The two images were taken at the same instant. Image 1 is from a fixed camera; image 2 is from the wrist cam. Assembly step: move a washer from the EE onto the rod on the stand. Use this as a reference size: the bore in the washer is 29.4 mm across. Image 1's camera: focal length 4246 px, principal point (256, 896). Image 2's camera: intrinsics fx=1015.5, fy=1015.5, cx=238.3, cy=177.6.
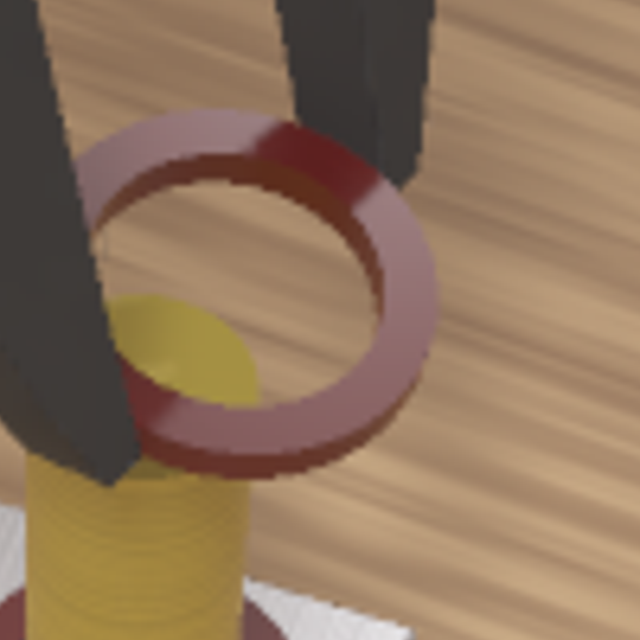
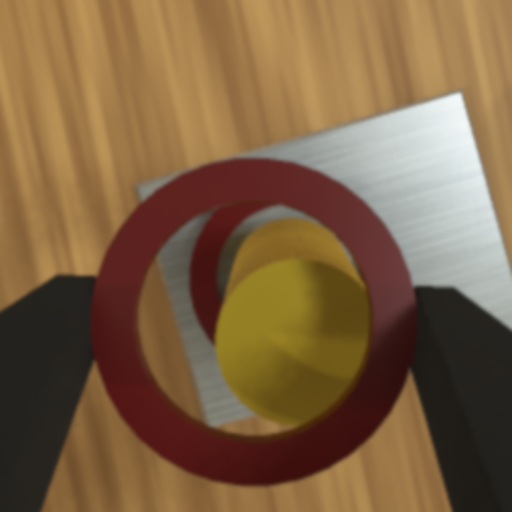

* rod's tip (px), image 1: (142, 385)
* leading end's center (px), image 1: (227, 306)
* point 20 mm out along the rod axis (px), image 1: (148, 255)
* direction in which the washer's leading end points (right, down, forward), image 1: [-0.15, 0.44, 0.88]
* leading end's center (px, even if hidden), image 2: (253, 317)
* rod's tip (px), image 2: (299, 343)
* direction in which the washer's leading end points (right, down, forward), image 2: [0.03, 0.08, 1.00]
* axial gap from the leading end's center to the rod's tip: 10 mm
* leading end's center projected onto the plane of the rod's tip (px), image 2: (255, 303)
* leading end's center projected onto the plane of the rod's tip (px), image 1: (223, 373)

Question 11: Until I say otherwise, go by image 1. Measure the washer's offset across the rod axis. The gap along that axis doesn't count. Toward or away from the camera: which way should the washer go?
Toward the camera

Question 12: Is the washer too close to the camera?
No.

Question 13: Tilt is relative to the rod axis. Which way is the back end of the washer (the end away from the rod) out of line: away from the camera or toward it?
Toward it

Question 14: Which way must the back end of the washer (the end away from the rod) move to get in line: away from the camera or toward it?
Away from the camera

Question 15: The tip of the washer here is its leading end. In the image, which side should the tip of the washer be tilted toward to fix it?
Right

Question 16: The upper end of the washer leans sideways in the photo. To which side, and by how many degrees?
Right, 6°

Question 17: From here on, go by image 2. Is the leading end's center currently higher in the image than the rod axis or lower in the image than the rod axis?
higher

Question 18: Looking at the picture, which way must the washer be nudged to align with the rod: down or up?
Down
